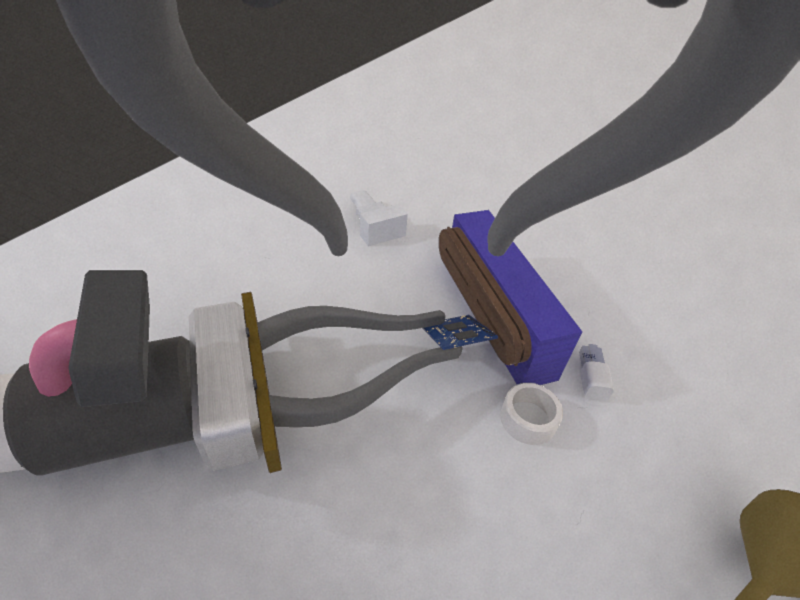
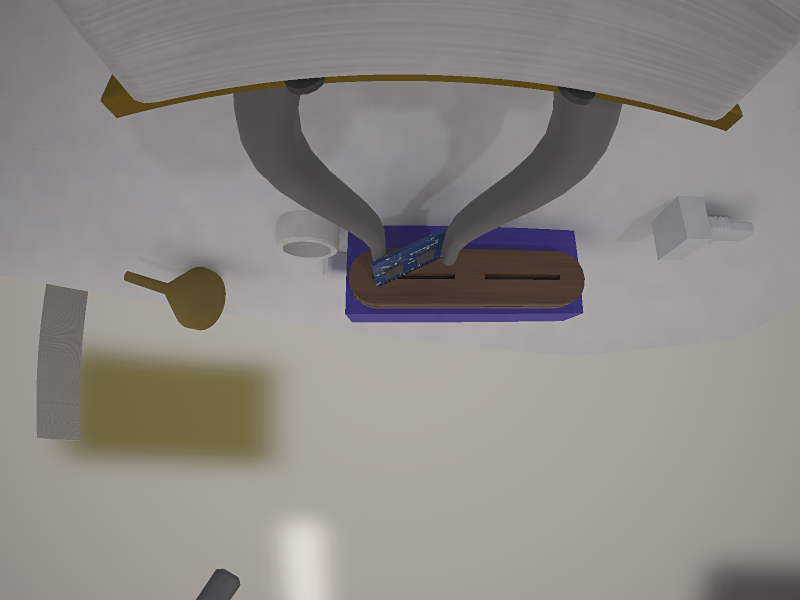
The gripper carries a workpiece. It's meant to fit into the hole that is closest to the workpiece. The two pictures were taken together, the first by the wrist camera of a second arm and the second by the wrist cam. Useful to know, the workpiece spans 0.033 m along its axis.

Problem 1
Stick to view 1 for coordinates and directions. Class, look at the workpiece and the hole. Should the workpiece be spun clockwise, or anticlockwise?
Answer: clockwise
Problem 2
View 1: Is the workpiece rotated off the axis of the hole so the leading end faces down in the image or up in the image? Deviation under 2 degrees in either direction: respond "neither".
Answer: neither
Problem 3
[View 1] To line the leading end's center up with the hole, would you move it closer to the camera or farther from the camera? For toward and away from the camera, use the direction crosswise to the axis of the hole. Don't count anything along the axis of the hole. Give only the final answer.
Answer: closer
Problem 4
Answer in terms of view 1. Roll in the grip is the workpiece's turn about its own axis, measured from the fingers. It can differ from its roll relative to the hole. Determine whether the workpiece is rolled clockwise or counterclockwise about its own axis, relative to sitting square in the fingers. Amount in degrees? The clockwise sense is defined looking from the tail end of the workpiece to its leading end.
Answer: 26 degrees counterclockwise
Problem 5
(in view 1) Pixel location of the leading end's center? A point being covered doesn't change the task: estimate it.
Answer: (482, 325)
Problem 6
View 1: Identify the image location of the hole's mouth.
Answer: (490, 321)
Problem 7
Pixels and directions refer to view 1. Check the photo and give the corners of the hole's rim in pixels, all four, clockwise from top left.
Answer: (477, 298), (505, 343), (504, 346), (476, 301)
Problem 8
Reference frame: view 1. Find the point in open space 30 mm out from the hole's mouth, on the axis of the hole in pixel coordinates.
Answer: (442, 331)
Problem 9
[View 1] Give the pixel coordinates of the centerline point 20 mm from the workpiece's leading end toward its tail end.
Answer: (451, 332)
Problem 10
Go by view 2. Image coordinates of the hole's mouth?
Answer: (413, 276)
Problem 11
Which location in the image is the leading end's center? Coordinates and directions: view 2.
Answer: (414, 268)
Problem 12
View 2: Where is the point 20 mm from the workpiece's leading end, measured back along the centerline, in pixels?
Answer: (415, 254)
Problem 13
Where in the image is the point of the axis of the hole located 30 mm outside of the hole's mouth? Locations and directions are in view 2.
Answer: (416, 255)
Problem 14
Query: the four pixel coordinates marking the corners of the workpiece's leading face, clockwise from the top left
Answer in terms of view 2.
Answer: (375, 284), (449, 250), (451, 253), (377, 288)
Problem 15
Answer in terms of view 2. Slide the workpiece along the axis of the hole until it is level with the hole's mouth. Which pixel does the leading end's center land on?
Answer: (413, 271)
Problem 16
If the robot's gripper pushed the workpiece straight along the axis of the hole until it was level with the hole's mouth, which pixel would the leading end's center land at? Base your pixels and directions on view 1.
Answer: (489, 324)
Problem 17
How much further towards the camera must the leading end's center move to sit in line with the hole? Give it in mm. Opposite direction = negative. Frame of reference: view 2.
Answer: 2.2
